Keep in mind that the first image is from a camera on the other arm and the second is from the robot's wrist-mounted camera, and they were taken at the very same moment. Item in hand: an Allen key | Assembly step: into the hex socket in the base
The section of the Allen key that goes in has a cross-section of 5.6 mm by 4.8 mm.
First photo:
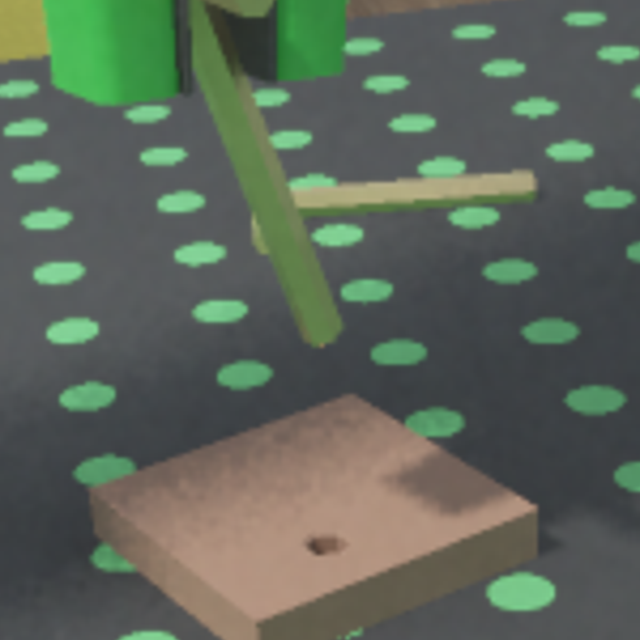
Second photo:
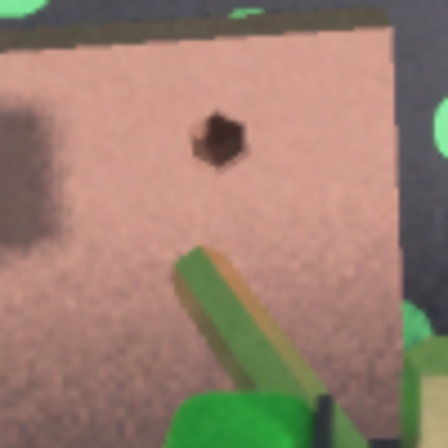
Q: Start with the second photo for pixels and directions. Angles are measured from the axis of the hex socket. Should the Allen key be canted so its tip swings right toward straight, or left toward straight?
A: Right

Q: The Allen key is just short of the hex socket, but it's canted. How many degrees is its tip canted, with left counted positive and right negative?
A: +17.4°

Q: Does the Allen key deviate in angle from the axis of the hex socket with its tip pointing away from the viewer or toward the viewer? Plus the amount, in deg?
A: toward, 1.2°

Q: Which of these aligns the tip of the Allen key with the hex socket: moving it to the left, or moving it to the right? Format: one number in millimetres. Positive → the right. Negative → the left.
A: 1.8

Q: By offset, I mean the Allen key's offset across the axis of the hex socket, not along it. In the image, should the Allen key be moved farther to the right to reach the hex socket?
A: Yes
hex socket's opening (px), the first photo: x=327, y=542
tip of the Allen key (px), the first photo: x=324, y=335
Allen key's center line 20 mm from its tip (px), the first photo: x=272, y=204
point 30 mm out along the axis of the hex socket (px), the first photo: x=314, y=344
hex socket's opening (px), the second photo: x=216, y=142
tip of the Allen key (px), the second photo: x=198, y=271
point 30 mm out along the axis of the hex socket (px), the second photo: x=218, y=264
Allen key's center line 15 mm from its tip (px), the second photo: x=253, y=349
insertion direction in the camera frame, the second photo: [-0.11, -0.19, 0.98]
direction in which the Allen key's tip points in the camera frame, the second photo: [-0.40, -0.20, 0.90]
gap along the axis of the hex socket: 30.6 mm
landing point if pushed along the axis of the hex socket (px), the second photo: x=199, y=146
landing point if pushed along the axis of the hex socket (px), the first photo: x=336, y=537

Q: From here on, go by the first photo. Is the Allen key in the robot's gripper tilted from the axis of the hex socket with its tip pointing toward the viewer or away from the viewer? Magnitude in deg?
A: away, 7.6°

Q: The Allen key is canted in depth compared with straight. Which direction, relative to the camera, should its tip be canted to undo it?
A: Toward the camera
